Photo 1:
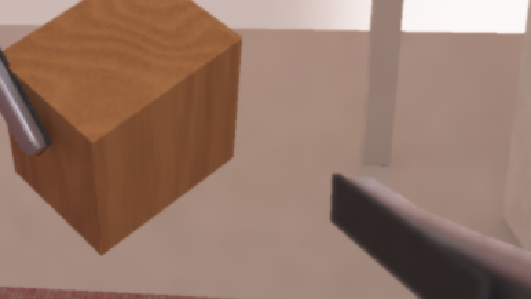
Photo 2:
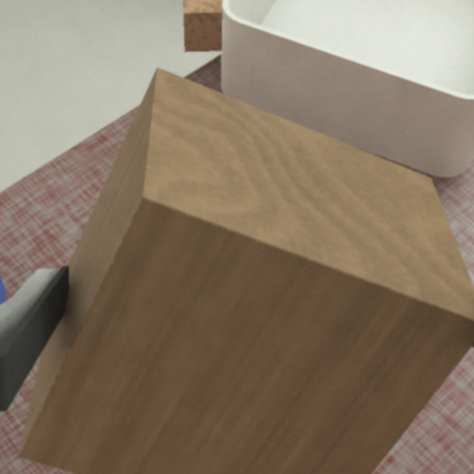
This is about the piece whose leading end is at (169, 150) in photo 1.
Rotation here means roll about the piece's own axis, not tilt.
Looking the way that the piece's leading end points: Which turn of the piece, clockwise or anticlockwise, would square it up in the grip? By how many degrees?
anticlockwise, 24°
